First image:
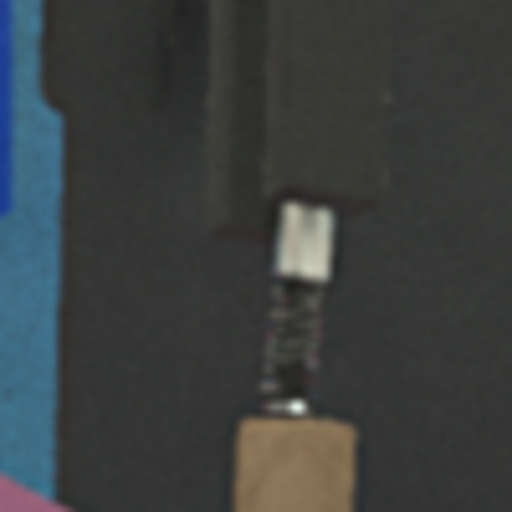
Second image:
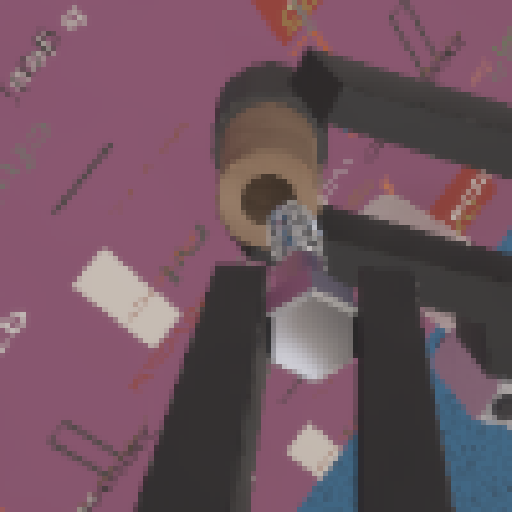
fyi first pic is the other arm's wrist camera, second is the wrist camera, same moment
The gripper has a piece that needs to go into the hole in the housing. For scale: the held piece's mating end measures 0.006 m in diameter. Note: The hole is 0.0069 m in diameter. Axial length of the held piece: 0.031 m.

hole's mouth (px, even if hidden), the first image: [297, 426]
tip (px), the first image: [287, 412]
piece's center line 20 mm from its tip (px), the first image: [304, 233]
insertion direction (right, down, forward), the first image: [-0.05, 0.99, -0.12]
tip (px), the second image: [291, 223]
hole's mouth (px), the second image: [268, 200]
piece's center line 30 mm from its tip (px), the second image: [313, 333]
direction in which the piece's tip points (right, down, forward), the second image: [-0.08, -0.30, 0.95]
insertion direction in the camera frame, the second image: [-0.02, -0.31, 0.95]
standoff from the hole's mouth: 1 mm
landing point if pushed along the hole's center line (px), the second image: [291, 220]
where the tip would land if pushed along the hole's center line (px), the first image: [287, 422]

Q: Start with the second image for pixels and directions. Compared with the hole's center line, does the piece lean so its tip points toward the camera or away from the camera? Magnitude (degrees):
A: away, 1°

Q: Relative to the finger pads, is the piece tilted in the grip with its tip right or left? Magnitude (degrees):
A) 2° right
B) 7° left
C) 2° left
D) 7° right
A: B

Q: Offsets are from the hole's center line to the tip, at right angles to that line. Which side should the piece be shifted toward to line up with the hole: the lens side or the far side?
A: the lens side

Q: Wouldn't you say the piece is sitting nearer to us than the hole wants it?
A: No

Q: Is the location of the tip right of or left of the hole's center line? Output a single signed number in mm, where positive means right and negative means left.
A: 3

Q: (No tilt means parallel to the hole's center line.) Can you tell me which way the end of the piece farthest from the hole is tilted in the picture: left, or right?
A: Right

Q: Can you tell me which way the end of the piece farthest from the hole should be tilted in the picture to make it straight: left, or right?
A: Left

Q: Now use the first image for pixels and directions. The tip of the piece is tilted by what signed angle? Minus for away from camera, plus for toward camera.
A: -3°

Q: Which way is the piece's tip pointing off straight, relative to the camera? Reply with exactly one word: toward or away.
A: away
